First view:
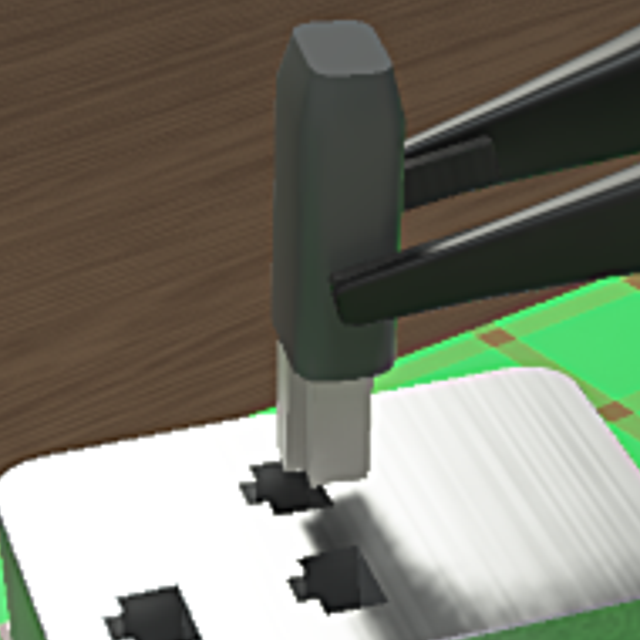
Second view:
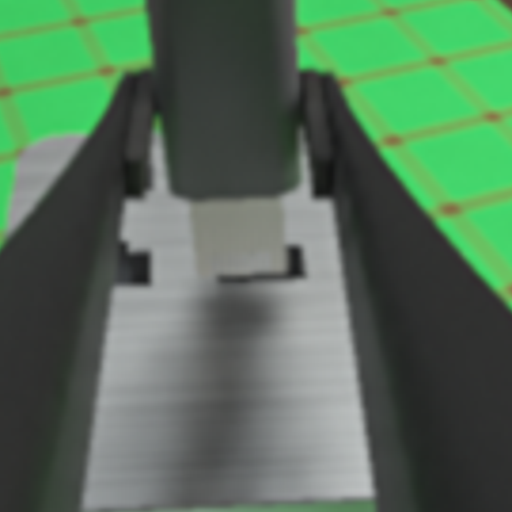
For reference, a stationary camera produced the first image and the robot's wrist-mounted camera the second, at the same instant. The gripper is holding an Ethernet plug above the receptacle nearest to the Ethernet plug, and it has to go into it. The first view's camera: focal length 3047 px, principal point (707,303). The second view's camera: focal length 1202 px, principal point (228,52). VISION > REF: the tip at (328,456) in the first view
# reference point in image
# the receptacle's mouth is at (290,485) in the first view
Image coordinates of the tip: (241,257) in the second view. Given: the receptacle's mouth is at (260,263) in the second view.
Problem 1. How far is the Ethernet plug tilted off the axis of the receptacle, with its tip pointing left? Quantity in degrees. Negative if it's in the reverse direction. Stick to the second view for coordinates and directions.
-3.1
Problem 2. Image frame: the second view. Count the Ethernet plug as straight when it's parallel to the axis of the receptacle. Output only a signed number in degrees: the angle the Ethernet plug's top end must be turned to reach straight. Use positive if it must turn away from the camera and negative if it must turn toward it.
4.0
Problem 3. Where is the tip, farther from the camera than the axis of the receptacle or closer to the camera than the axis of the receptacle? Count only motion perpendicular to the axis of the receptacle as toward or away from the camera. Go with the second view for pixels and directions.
Closer
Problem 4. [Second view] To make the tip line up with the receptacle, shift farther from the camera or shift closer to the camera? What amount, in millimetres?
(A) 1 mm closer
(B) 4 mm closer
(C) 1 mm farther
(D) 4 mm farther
D
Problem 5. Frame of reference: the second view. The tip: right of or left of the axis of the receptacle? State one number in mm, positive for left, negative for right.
+3
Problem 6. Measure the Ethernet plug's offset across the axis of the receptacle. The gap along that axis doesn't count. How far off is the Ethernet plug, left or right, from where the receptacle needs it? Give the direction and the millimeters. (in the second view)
3 mm left
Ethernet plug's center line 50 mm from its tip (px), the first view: (341,60)
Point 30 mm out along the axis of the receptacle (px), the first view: (274,254)
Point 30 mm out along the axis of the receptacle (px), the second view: (261,77)
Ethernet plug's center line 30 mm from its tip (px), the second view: (227,73)
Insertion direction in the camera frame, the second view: [0.01, 0.85, 0.52]
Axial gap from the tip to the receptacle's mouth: 5 mm
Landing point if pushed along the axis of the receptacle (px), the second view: (241,284)
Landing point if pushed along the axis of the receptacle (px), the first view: (330,490)
